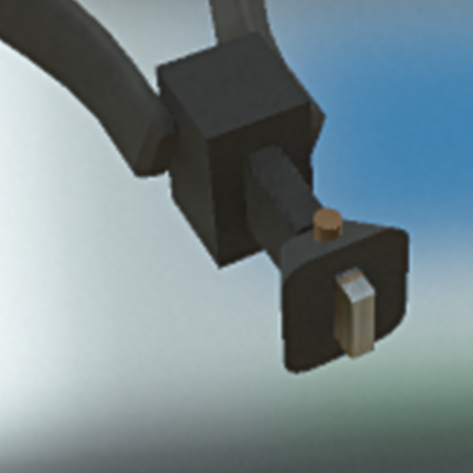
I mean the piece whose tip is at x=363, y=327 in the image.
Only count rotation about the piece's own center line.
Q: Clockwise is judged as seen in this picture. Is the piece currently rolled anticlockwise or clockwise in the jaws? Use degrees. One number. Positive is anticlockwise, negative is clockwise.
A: 22

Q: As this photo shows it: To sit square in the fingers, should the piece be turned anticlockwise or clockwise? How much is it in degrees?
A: 22° clockwise

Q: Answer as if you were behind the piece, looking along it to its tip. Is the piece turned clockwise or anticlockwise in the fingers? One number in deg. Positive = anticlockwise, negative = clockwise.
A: -22

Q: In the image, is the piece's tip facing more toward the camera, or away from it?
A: Toward
